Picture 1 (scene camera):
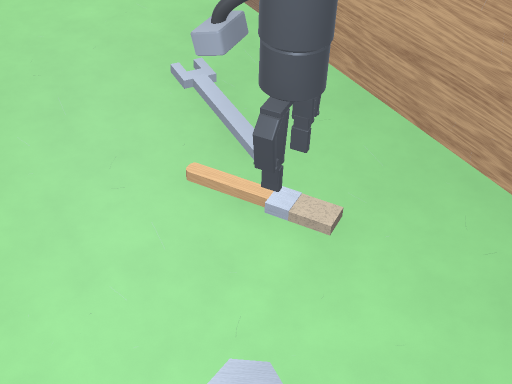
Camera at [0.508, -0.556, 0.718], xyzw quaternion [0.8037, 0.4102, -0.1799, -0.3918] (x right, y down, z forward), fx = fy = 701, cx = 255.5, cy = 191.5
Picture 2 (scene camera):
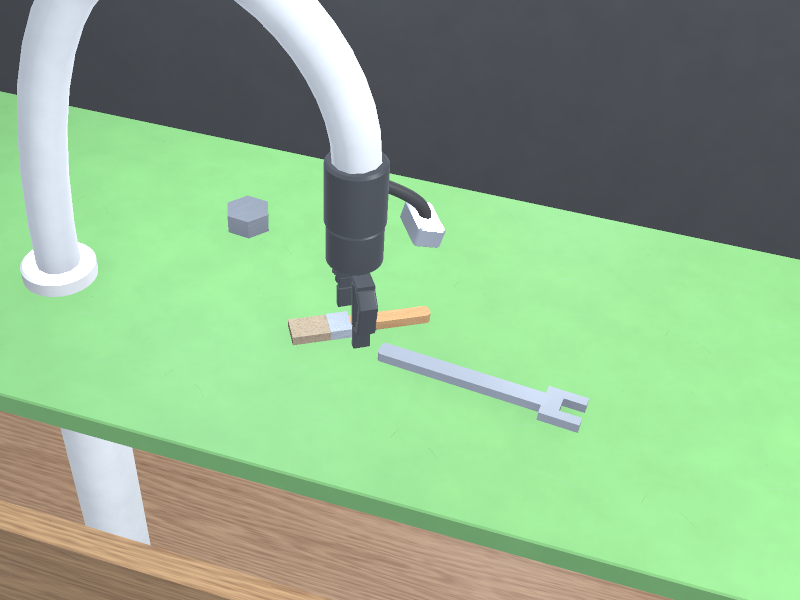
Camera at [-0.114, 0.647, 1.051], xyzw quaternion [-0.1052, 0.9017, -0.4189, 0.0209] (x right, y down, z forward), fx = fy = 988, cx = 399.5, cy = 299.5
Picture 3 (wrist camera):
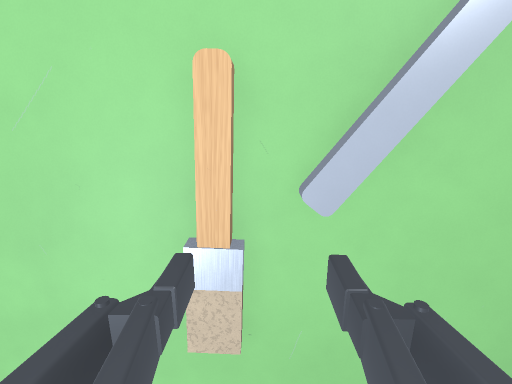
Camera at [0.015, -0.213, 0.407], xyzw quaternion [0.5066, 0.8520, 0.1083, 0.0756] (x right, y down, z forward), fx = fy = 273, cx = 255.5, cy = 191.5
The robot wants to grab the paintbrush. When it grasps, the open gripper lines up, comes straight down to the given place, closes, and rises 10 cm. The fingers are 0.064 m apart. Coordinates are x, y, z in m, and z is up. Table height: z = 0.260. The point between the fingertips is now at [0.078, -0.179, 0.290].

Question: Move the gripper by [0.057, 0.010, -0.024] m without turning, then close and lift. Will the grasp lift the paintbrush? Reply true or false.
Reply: true

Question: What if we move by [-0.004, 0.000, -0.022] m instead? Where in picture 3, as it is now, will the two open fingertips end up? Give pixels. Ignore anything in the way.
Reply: [206, 244] and [321, 245]
